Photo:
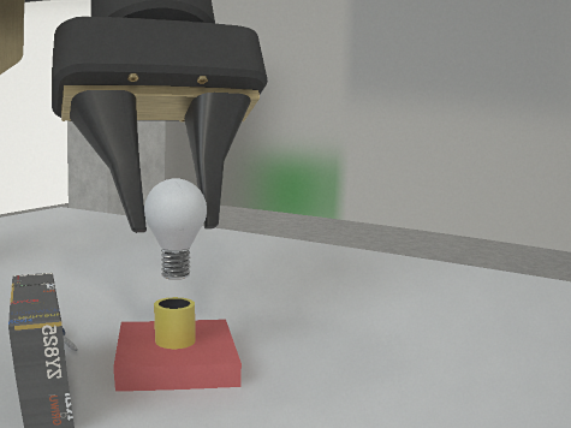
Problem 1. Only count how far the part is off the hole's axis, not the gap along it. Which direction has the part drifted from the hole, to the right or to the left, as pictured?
It has drifted to the right.
